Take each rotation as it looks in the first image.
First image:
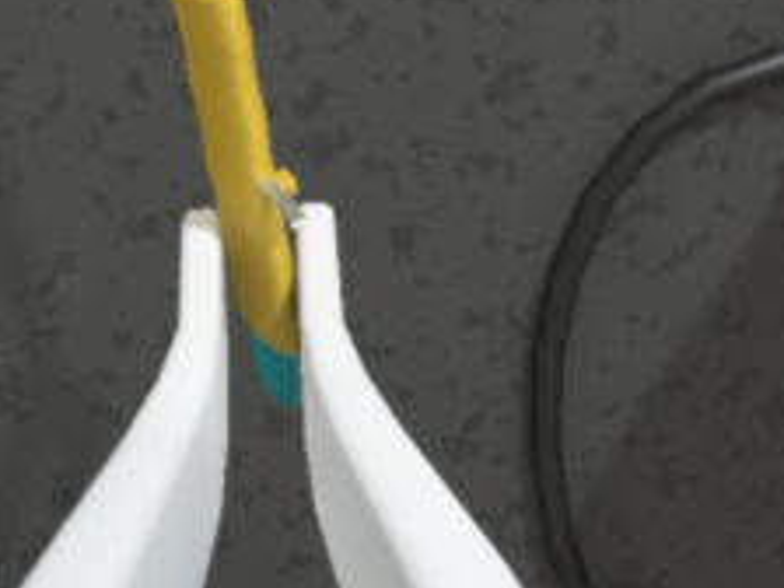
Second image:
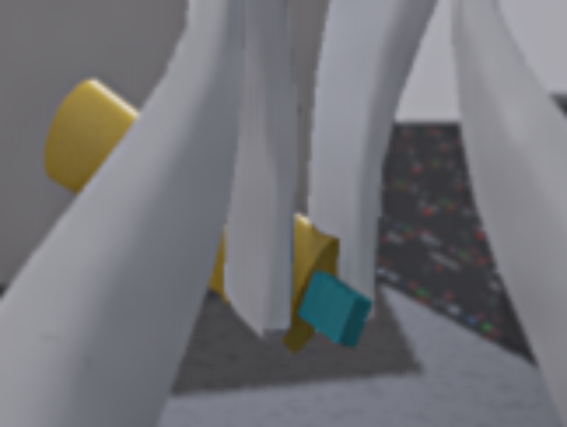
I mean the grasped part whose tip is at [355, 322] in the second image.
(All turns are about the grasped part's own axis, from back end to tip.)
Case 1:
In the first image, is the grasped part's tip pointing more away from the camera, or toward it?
away
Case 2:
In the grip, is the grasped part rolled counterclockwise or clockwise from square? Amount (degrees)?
counterclockwise, 21.9°
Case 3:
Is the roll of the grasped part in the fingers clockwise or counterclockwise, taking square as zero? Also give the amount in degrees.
counterclockwise, 21.9°
